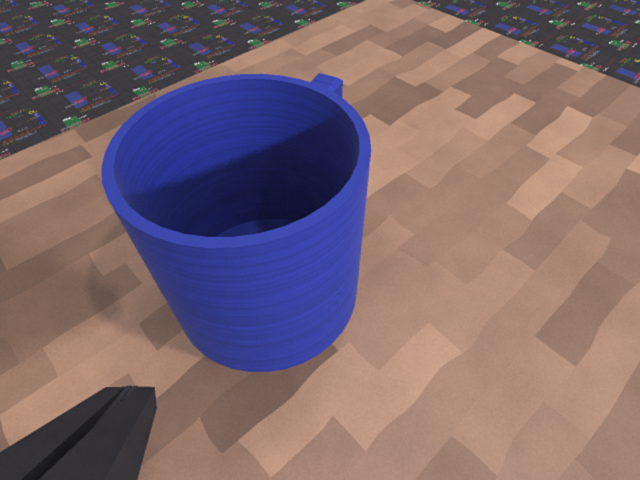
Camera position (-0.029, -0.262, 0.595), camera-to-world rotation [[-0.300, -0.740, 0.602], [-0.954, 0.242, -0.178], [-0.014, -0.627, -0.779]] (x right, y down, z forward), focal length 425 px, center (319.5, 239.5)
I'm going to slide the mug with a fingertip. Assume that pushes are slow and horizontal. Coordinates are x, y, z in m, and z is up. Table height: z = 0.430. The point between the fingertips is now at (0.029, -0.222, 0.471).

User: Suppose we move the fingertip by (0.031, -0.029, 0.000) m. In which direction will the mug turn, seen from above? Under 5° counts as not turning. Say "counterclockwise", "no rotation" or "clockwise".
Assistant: no rotation

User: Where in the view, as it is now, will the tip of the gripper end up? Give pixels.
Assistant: (216, 282)
